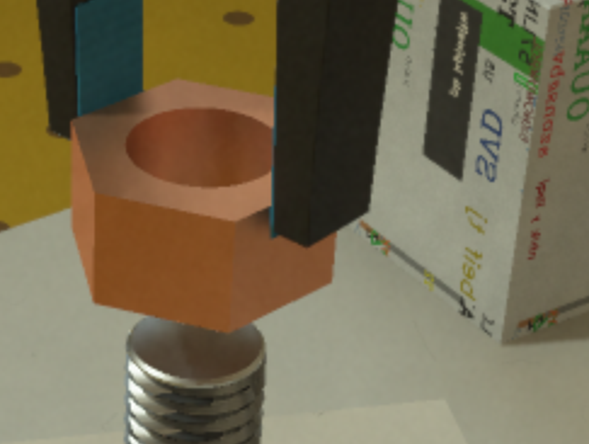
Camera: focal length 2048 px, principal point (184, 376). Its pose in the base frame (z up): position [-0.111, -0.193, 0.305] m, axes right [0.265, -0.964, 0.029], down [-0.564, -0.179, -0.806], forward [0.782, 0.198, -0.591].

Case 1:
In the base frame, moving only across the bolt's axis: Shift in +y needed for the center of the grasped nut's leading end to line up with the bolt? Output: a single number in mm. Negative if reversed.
-0.1
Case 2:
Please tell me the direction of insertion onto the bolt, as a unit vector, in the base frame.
[0.00, 0.00, -1.00]
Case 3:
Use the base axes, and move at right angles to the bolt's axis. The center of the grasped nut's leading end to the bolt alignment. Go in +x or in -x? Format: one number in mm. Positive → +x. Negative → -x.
-0.3
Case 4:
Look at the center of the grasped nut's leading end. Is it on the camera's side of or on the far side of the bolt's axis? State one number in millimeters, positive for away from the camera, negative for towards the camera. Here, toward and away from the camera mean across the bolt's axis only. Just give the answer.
0.3
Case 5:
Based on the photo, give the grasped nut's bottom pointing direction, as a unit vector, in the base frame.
[0.00, 0.00, -1.00]
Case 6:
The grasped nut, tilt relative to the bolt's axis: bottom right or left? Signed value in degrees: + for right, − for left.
0
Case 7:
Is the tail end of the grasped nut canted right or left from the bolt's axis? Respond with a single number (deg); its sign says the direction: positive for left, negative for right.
0
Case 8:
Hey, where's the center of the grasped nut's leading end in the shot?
(199, 256)
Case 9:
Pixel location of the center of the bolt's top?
(196, 341)
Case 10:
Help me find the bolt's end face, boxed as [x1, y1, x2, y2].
[131, 304, 261, 379]
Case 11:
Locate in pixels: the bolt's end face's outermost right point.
(261, 343)
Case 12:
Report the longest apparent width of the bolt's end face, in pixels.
130
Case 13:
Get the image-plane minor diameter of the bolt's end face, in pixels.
75
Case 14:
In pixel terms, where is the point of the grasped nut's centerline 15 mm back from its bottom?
(203, 176)
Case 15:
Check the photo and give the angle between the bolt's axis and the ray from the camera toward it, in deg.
55
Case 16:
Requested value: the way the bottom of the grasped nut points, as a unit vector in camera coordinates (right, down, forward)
[-0.03, 0.80, 0.59]
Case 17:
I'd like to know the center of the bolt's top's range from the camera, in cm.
34.1 cm
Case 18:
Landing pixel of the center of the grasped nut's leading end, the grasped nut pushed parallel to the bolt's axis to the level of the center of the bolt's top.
(196, 339)
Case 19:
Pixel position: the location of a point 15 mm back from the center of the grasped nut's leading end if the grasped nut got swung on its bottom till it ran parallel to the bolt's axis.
(202, 176)
